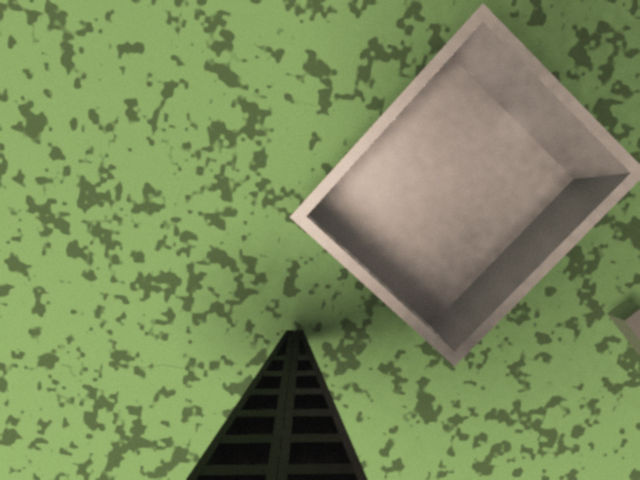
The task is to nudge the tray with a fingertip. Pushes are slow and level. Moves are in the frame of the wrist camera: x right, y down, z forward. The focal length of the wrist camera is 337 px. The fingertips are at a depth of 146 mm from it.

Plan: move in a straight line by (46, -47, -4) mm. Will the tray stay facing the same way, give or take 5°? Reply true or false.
true

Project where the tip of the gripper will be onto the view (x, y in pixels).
(404, 231)
